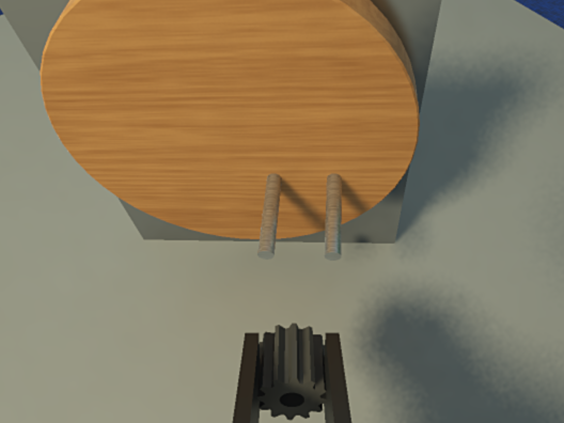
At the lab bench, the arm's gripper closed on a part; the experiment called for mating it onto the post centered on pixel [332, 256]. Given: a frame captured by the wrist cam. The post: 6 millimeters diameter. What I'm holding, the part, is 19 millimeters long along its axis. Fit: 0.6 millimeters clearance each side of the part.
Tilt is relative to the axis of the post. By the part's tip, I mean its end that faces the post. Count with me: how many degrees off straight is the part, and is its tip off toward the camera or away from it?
19 degrees, away from the camera.
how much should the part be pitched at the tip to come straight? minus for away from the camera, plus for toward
+19°
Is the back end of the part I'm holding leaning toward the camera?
Yes.
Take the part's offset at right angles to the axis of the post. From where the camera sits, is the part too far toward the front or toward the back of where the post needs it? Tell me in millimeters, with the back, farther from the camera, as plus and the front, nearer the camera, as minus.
-1.2 mm
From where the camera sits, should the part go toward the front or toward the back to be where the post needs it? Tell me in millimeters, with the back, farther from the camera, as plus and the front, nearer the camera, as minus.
+1.2 mm
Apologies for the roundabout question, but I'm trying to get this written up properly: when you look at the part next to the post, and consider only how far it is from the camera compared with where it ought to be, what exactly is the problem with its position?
It's too close to the camera
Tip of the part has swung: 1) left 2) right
1
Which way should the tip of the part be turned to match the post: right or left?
Right
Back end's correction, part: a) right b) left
b
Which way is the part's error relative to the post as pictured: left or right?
Left
